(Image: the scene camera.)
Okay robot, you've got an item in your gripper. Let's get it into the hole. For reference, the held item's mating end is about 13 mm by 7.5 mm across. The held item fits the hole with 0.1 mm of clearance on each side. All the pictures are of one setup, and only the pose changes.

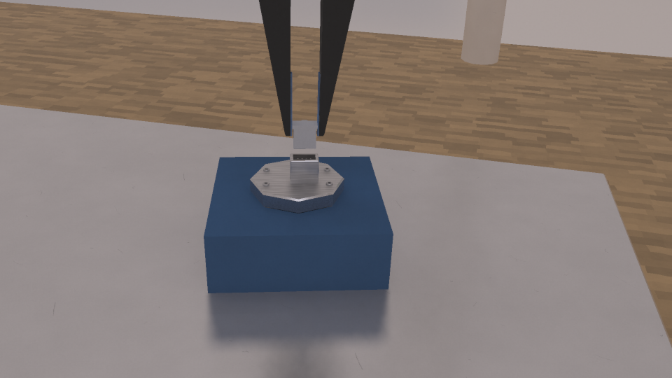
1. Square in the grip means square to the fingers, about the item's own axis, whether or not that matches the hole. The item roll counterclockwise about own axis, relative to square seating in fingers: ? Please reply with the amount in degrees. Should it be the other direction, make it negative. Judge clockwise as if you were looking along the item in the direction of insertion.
0
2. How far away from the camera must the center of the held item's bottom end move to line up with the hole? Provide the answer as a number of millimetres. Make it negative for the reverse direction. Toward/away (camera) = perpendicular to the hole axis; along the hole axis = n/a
0
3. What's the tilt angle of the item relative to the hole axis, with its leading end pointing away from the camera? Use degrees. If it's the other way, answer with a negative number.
0
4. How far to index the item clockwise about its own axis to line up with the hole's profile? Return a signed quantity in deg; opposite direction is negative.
0
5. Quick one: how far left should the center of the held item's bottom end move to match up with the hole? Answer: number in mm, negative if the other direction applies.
0

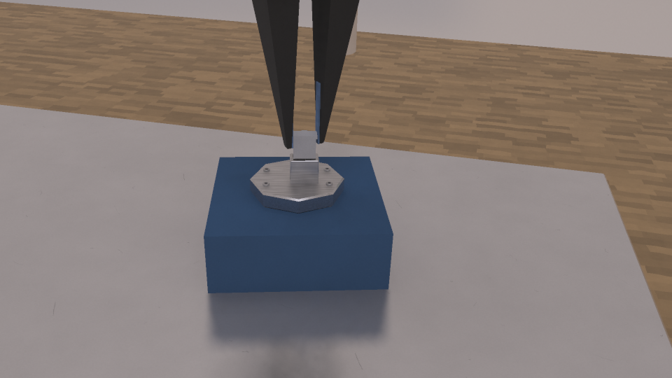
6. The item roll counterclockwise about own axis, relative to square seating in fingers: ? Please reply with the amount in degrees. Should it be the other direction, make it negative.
-22
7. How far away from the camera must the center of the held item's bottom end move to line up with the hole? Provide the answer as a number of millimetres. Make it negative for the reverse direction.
0
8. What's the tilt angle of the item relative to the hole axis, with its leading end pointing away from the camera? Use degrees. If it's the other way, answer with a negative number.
0
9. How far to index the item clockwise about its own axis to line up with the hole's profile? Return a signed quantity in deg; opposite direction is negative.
0
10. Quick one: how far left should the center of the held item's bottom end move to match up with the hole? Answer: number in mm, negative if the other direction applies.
0

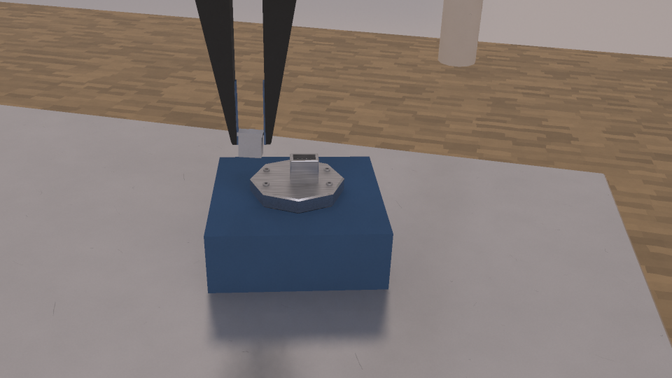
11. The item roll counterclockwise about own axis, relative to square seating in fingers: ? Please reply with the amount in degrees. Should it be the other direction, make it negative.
-7
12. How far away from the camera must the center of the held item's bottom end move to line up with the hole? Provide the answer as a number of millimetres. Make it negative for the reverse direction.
6
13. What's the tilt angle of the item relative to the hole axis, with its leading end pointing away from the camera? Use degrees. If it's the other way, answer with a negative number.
-5
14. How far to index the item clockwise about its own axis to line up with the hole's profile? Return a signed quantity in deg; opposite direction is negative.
-7
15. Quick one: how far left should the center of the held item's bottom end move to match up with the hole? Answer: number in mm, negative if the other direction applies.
-31

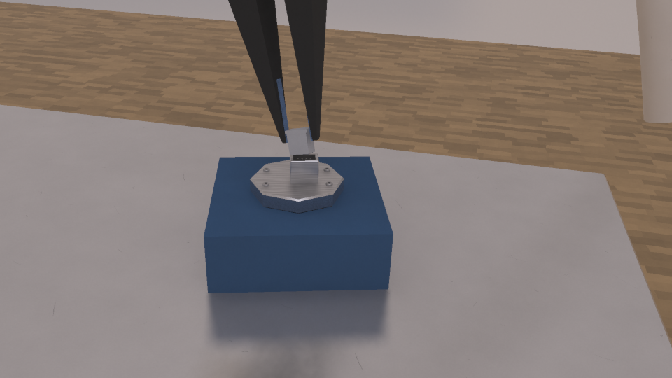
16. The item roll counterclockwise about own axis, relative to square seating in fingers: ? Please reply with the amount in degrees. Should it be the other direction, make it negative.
-5
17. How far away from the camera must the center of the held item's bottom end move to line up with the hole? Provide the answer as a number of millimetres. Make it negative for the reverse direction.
1
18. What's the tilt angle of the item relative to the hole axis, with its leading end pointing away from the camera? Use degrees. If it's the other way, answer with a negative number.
-15
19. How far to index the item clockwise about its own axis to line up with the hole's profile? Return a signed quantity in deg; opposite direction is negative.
-30
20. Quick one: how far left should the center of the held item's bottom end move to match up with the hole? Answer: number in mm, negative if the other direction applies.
-1

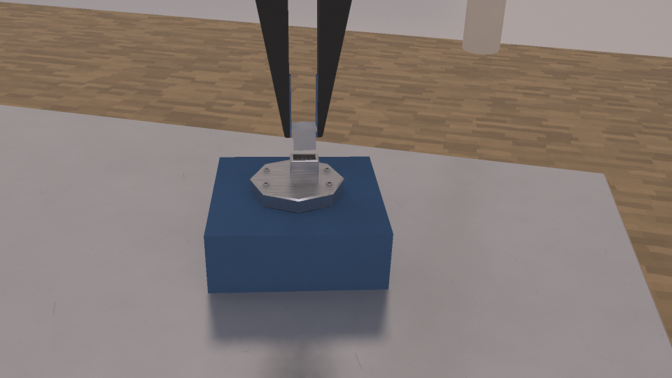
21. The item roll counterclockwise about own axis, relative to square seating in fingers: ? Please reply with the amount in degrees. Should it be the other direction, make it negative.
0
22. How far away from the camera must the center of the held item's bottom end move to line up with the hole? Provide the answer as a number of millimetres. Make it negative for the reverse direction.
-2
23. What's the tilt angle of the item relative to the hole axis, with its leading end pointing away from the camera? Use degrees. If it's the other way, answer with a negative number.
9
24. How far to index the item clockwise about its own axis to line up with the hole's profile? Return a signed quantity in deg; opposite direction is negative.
0
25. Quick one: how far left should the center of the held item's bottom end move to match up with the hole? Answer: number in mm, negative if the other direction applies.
0

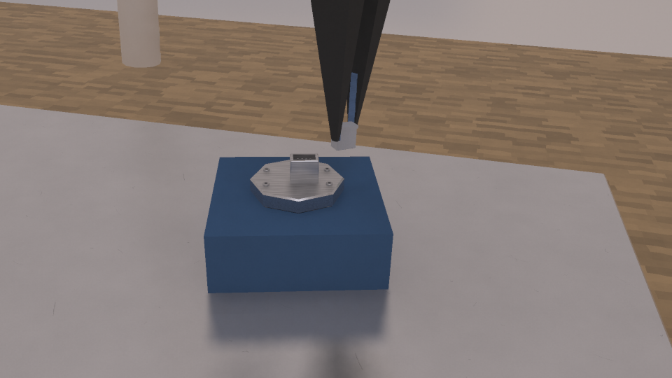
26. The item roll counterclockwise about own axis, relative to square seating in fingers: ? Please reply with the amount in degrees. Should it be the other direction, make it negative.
-31
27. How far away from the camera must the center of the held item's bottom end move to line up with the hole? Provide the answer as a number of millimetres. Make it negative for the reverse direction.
-13
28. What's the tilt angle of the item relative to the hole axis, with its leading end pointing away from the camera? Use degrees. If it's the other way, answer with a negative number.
-2
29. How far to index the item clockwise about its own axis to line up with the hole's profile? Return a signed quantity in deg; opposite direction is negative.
24
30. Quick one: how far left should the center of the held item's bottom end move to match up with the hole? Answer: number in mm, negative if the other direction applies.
23

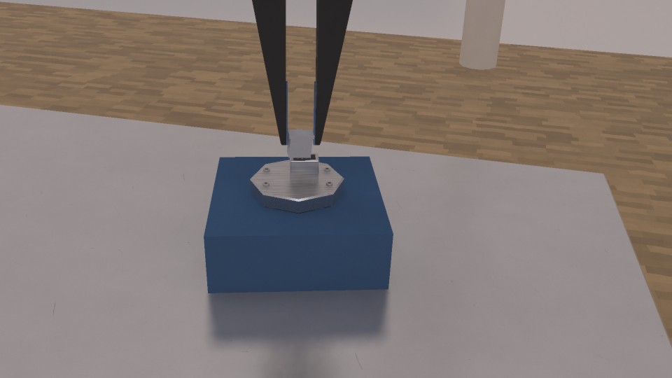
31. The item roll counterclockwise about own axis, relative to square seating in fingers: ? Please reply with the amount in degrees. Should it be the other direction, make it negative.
8
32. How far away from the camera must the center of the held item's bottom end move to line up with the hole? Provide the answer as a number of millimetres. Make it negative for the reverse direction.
2
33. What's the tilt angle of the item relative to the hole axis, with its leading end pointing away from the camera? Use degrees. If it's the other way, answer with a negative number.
4
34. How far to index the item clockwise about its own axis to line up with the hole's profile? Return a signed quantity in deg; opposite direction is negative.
8
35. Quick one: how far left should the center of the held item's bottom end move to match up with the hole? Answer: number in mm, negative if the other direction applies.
-3

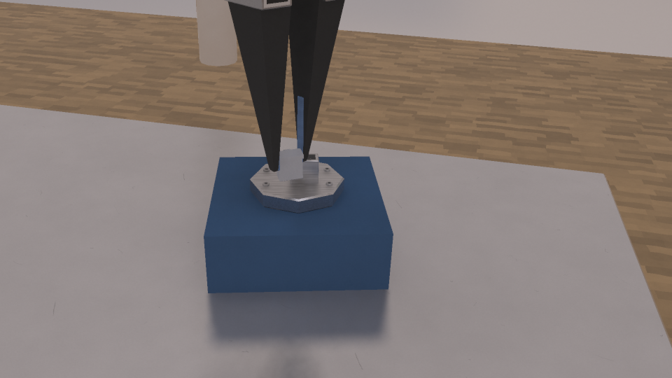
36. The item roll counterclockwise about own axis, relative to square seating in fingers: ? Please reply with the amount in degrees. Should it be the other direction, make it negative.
-27
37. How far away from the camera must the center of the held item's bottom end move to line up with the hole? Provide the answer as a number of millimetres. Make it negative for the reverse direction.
28
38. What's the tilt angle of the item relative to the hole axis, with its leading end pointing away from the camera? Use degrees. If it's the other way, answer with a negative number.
5
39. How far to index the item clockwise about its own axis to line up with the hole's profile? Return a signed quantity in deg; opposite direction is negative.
12
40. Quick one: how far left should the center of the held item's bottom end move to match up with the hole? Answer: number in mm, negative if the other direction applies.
-8
